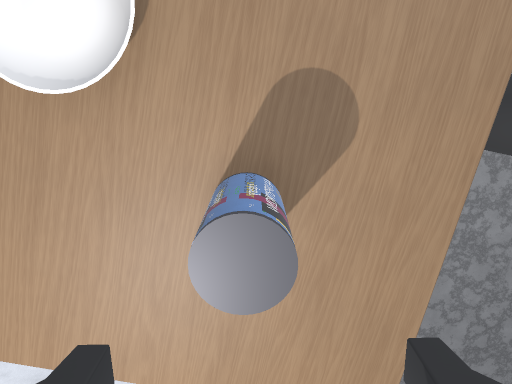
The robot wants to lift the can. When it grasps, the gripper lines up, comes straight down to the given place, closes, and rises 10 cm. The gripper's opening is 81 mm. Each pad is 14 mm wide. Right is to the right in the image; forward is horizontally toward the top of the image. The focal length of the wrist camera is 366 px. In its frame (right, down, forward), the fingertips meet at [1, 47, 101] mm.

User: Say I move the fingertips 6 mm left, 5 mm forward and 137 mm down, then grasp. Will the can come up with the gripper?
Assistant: No.
